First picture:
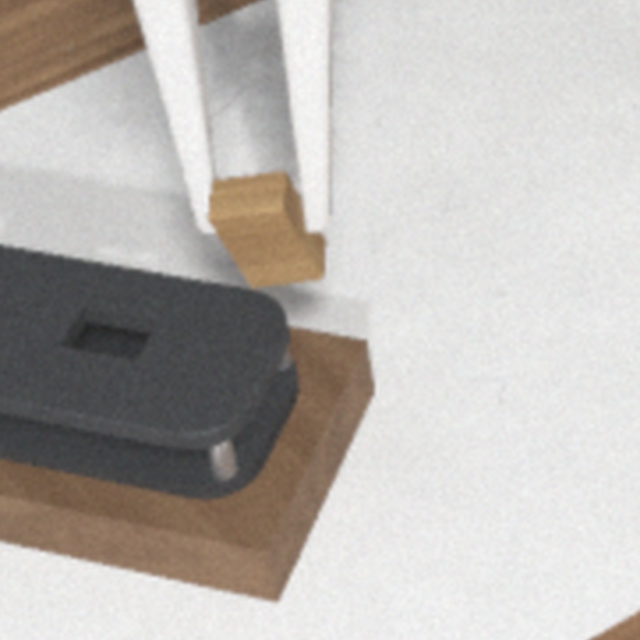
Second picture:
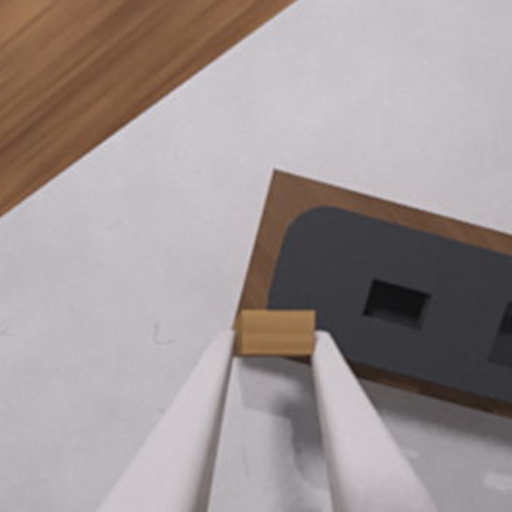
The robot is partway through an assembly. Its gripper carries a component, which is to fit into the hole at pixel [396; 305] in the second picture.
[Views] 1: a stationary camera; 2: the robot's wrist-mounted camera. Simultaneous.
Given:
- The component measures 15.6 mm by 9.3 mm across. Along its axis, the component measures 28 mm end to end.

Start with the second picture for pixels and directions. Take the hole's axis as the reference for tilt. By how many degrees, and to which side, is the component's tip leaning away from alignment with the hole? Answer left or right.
9 degrees, left
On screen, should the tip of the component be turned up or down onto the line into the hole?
up
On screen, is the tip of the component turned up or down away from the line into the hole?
down
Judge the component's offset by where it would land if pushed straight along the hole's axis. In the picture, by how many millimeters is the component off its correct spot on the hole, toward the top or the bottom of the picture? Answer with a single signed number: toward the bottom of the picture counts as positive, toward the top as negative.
+8.2 mm
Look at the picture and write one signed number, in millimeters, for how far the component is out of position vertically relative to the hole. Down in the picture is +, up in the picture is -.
+8.2 mm
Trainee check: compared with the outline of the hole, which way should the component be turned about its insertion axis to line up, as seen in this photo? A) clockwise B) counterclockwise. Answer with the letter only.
A
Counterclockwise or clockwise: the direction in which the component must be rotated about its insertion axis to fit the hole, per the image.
clockwise
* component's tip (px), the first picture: (289, 265)
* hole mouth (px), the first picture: (108, 333)
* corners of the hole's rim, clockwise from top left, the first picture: (82, 307), (158, 321), (136, 360), (58, 345)
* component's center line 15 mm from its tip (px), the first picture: (266, 227)
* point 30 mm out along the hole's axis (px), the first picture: (81, 230)
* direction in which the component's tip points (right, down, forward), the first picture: [0.24, 0.58, 0.78]
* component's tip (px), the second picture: (261, 339)
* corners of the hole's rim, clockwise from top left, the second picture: (373, 278), (432, 294), (420, 331), (361, 316)
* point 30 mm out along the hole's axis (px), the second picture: (431, 320)
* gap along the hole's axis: 10.6 mm
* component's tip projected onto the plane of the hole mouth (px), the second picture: (262, 333)
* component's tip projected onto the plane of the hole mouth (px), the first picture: (296, 300)
